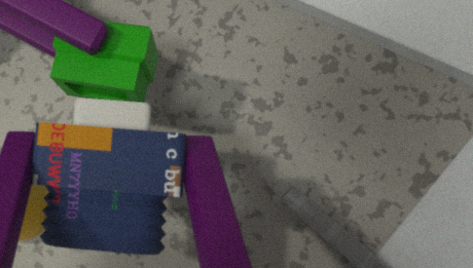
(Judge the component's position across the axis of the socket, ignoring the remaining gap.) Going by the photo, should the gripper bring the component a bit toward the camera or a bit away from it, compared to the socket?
A bit away from the camera, 26 mm.
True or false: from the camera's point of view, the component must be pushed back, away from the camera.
True
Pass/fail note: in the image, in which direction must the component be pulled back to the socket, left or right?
Left
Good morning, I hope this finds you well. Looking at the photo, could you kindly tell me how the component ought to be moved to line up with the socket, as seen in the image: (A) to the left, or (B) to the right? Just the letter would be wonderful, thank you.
A
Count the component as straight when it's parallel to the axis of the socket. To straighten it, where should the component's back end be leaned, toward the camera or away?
It should be leaned toward the camera.
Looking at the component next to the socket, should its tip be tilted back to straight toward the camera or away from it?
Its tip should be tilted back away from the camera.
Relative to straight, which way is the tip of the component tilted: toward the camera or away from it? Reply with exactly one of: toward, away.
toward
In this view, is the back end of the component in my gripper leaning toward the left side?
No
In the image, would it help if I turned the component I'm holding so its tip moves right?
Yes
